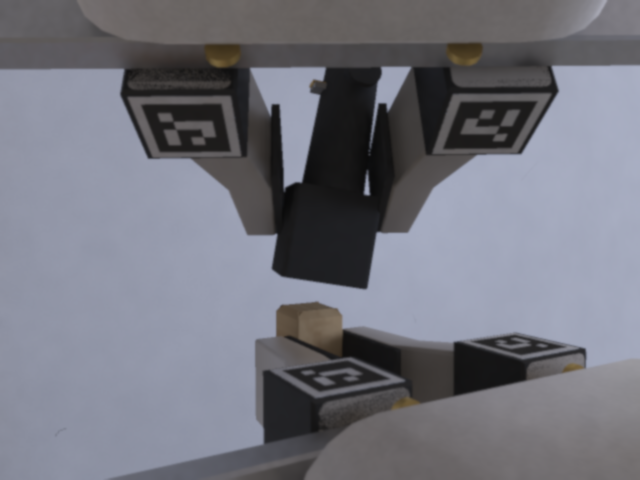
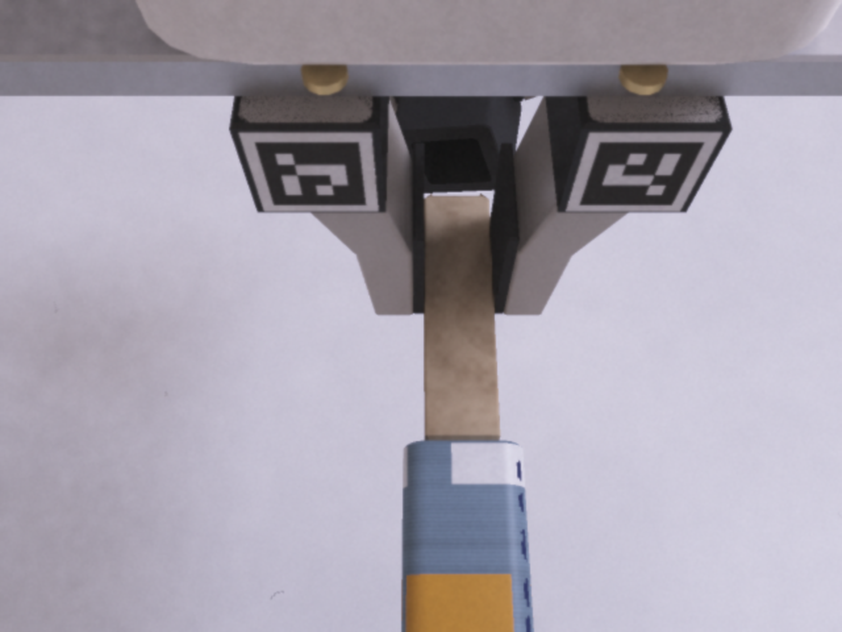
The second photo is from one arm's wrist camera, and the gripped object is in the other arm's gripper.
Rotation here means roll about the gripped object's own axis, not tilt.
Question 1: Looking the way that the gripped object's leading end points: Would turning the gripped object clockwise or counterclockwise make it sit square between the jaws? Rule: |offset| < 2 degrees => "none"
clockwise
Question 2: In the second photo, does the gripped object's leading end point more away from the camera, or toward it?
toward
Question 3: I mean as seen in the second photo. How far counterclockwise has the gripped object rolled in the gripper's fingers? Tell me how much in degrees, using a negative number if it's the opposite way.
-9.4
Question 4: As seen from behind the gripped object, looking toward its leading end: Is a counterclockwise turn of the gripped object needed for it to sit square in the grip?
no
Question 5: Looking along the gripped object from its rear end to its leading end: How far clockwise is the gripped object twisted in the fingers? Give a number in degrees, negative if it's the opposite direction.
-9.4
